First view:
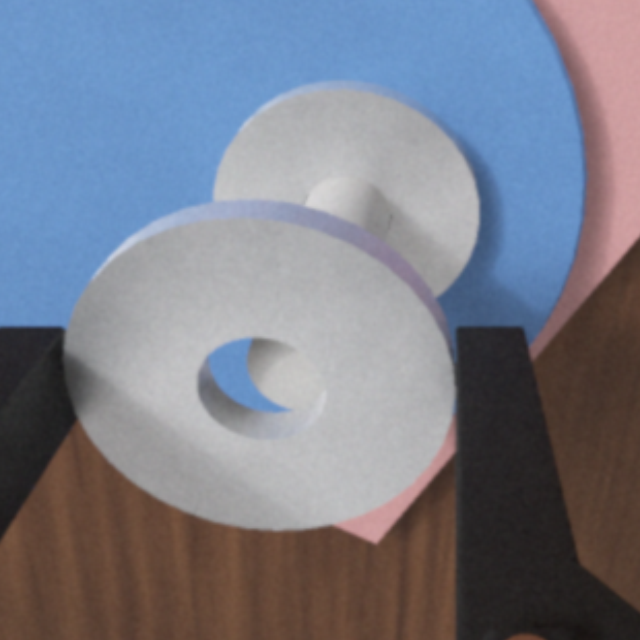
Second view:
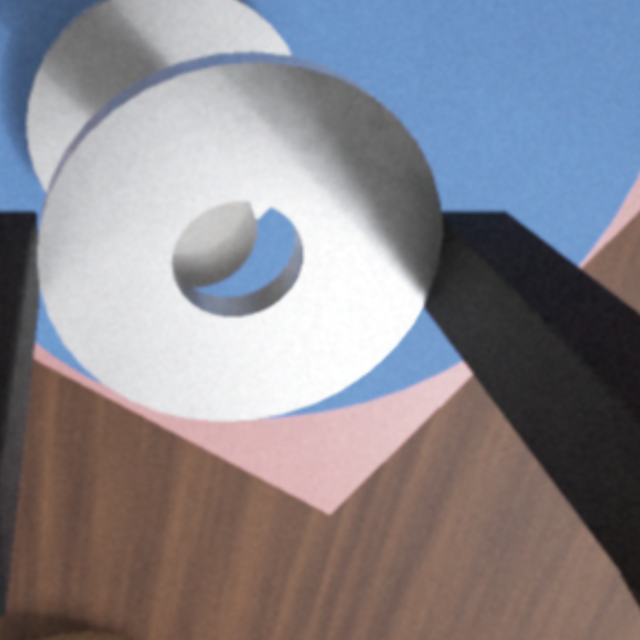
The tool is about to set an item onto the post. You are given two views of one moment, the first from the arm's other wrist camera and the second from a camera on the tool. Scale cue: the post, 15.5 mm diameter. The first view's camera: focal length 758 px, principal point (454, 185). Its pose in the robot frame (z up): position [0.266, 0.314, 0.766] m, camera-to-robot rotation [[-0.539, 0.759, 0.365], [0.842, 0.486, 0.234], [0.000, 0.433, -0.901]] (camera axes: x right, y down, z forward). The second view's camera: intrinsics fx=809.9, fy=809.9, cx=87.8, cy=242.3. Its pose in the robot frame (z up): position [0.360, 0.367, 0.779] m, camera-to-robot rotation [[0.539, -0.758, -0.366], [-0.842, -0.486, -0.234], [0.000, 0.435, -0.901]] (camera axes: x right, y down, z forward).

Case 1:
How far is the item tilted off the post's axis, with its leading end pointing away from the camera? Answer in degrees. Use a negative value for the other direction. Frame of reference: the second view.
-1.1

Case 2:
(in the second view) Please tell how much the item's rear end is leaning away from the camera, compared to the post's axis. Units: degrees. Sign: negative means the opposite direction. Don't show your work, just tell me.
1.1

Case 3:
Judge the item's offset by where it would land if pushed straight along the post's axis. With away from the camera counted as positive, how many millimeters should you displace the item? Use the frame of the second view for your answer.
-2.3 mm
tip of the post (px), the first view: (306, 366)
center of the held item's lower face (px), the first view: (270, 364)
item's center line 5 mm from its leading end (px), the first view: (261, 389)
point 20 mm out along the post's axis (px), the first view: (273, 487)
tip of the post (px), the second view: (195, 233)
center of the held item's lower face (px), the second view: (231, 242)
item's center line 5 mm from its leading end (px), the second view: (237, 261)
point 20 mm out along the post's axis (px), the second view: (218, 316)
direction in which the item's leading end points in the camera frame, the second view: [0.00, -0.45, 0.89]
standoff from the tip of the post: 0.6 mm
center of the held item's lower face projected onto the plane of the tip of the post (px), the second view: (230, 240)
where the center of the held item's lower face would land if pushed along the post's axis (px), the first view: (271, 361)
